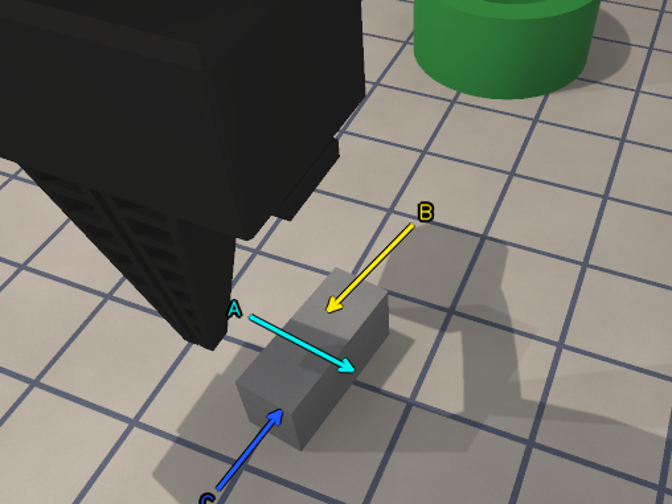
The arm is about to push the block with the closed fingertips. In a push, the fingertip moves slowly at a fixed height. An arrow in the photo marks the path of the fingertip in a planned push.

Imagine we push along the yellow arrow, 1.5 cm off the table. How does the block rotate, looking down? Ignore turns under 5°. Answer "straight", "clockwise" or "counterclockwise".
counterclockwise
